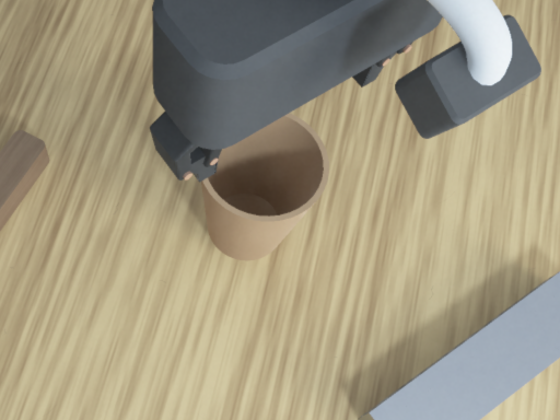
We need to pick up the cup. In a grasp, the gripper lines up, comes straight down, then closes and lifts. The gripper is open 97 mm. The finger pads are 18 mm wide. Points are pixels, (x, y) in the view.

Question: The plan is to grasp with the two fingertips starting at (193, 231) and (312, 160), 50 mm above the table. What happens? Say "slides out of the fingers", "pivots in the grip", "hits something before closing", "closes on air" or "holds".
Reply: holds
